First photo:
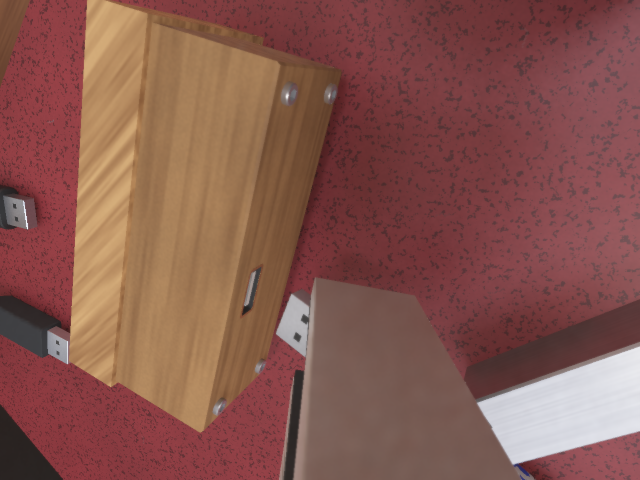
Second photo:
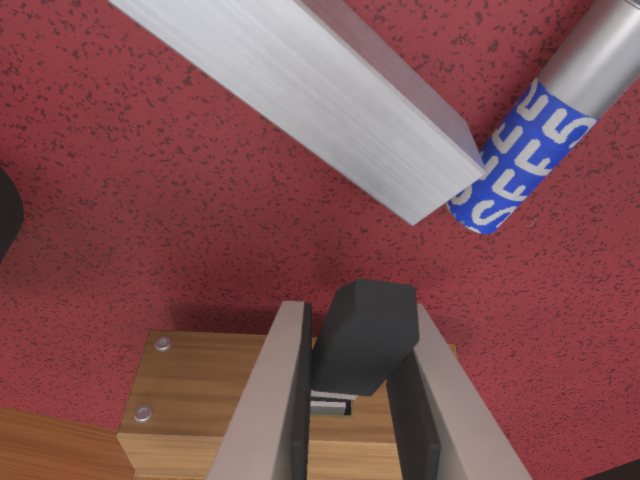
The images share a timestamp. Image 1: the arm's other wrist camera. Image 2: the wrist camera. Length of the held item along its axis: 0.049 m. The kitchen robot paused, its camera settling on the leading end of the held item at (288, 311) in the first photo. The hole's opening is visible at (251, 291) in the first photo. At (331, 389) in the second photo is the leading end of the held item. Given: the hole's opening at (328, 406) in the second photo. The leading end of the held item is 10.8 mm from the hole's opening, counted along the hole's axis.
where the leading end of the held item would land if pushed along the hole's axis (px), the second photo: (328, 408)
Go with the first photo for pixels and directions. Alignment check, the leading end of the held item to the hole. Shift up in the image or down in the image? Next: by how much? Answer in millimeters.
0 mm
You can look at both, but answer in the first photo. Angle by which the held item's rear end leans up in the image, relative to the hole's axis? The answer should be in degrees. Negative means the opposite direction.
-10
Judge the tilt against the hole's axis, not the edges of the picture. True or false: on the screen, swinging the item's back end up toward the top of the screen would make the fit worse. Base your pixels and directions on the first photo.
False
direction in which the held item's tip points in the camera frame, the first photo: [-0.77, -0.50, 0.40]
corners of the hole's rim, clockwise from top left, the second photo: (305, 396), (350, 398), (351, 415), (305, 413)
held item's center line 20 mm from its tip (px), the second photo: (349, 360)
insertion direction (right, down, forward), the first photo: [-0.88, -0.38, 0.29]
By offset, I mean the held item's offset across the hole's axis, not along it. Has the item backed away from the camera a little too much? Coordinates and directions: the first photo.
No
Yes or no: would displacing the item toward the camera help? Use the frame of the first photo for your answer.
No
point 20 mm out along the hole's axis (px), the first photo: (324, 326)
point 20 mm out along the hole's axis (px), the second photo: (335, 367)
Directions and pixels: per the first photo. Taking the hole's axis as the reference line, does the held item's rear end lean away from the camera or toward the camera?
toward
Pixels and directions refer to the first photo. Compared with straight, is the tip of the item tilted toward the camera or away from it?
The tip is tilted 5° away from the camera.
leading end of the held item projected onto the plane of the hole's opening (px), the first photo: (249, 292)
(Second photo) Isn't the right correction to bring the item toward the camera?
No
